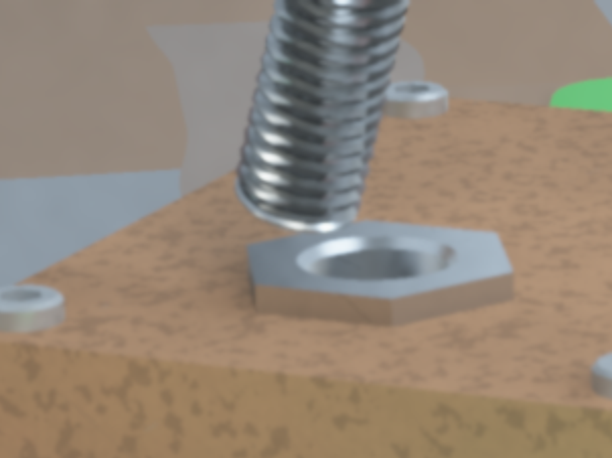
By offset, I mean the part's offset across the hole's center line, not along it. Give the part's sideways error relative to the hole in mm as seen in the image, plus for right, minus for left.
-6.2 mm
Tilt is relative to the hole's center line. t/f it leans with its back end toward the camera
true
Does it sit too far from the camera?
No.
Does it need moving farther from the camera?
Yes.
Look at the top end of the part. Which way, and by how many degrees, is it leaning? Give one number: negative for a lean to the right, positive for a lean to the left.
-13°
